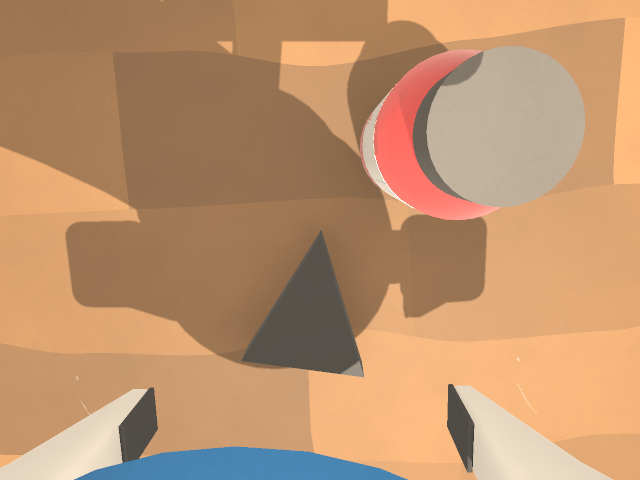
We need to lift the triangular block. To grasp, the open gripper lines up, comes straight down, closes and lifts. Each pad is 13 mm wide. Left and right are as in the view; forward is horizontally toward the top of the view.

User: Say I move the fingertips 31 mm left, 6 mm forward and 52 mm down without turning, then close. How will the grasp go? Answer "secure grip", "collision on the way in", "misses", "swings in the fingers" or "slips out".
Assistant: collision on the way in
